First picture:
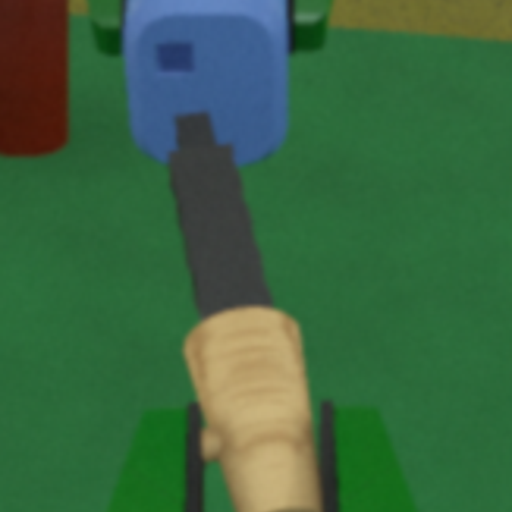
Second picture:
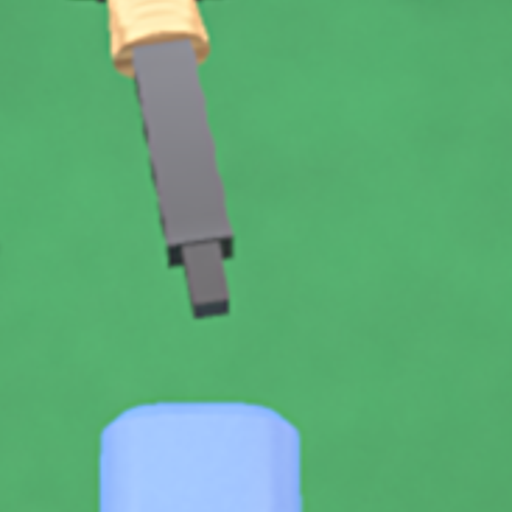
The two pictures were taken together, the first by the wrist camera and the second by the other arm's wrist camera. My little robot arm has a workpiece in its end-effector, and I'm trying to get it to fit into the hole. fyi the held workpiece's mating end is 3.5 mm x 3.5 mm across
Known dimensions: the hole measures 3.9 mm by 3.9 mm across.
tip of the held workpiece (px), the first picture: (192, 126)
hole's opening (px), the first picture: (175, 59)
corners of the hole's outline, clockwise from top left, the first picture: (156, 44), (192, 44), (194, 72), (158, 73)
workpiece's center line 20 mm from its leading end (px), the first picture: (222, 259)
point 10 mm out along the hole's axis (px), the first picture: (171, 115)
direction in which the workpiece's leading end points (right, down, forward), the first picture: [-0.18, -0.79, 0.59]
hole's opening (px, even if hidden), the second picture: (235, 427)
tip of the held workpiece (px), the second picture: (211, 309)
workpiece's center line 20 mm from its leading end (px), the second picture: (177, 136)
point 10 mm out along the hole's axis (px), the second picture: (234, 328)
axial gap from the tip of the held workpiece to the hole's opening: 11.9 mm
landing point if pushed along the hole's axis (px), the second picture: (211, 427)
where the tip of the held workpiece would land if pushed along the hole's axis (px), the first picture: (195, 58)

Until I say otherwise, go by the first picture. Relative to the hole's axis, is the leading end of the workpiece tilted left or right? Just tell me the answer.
left

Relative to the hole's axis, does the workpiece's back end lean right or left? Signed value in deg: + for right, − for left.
10

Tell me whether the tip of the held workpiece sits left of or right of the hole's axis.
right

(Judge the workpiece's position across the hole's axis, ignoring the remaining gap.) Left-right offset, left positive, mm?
-2.2 mm

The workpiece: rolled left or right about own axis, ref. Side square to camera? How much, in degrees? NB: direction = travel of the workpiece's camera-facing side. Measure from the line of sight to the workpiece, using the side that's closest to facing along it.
Hard to tell from this view: probably between 11° left and 17° right. I'd look again from closer, or from another side.

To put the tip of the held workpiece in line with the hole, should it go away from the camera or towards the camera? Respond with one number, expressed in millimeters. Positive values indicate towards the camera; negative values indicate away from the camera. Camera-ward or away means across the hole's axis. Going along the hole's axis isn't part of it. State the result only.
-0.3

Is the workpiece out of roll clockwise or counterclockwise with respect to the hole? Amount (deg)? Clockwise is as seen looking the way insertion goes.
Unclear from this view: probably between 8° clockwise and 20° counterclockwise. I'd look again from closer, or from another side.

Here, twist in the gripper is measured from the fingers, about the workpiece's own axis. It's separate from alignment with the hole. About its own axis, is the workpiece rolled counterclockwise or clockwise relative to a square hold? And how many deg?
Can't tell exactly from this view: somewhere between 21° clockwise and 8° counterclockwise. A closer look or another angle would help.

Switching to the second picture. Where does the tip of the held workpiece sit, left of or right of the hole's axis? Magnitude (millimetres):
2.2 mm left
